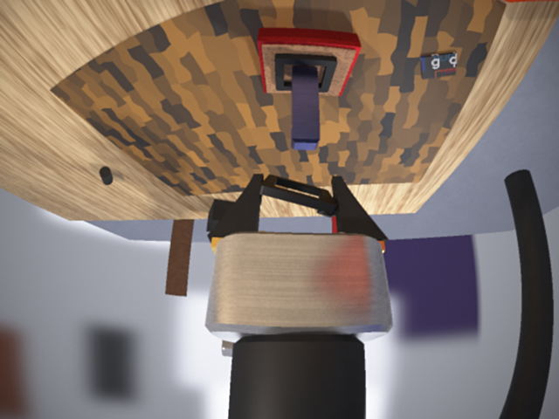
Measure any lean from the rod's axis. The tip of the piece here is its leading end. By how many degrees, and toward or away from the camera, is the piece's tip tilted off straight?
21 degrees, toward the camera.
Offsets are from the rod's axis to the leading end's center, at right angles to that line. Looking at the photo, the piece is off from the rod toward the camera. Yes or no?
Yes
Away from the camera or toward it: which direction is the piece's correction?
Away from the camera.
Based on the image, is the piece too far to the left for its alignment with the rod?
Yes
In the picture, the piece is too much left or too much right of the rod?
Too much left
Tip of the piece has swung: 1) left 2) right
2
